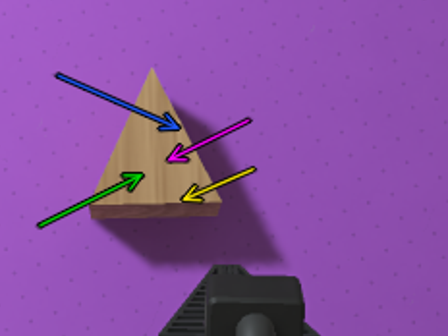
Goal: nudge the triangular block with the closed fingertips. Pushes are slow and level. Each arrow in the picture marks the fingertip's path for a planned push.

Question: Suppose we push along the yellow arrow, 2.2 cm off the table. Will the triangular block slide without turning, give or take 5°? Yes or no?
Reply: No
